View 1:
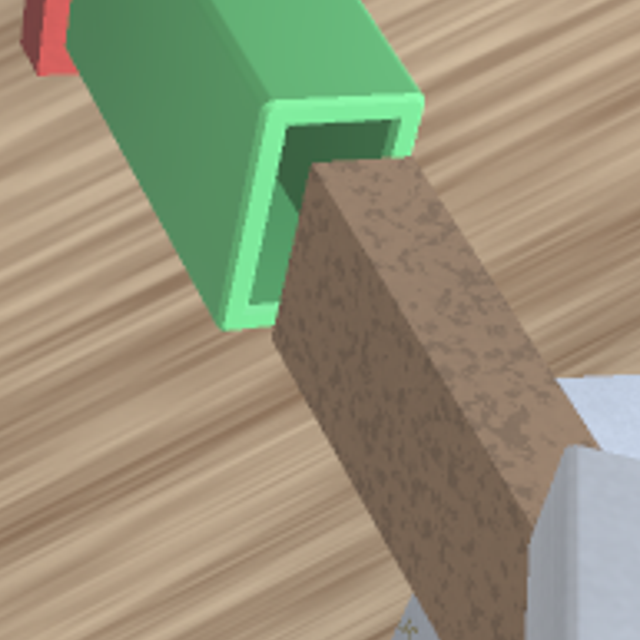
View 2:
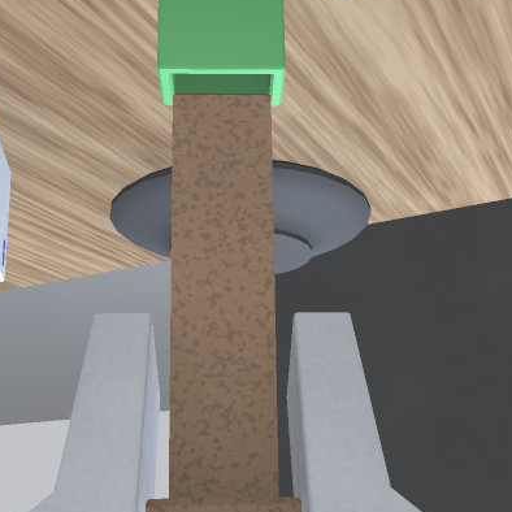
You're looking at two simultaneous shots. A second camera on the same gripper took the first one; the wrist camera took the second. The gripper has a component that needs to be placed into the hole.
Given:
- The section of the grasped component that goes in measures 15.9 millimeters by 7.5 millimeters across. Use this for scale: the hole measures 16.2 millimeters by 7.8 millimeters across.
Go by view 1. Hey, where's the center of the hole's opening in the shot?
[320, 219]
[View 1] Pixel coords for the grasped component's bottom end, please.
[336, 243]
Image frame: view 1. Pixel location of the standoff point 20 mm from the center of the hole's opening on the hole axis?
[437, 414]
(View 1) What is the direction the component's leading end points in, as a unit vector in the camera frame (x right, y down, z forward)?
[-0.48, -0.74, 0.46]
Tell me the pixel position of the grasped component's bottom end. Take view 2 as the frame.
[222, 102]
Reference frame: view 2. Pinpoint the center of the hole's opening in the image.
[221, 88]
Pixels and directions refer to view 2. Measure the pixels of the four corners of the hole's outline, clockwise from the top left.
[171, 75], [271, 75], [268, 100], [174, 99]
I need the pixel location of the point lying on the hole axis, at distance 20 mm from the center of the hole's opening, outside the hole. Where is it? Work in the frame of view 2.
[221, 199]
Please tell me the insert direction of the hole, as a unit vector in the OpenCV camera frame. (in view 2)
[-0.01, -0.97, 0.23]
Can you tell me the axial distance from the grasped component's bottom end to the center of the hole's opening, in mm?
2.7
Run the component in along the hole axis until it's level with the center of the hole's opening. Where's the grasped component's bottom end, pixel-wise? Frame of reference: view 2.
[222, 88]
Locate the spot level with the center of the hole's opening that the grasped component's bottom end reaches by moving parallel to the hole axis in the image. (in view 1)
[321, 218]
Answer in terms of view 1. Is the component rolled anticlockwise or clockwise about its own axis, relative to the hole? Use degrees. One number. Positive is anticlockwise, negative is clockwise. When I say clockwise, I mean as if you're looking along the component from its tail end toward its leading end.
0.0
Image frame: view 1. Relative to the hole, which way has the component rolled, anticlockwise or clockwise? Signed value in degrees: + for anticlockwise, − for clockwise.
0.0
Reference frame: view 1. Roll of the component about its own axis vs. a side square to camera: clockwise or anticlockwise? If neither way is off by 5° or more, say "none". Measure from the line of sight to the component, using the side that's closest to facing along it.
clockwise
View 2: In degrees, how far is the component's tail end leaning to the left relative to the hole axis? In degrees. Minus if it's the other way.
-0.1
